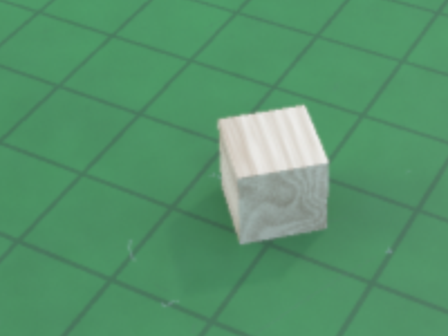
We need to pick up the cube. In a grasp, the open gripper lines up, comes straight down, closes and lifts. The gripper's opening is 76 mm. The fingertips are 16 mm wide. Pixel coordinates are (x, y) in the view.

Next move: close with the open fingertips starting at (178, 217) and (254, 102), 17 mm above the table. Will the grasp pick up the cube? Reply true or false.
false
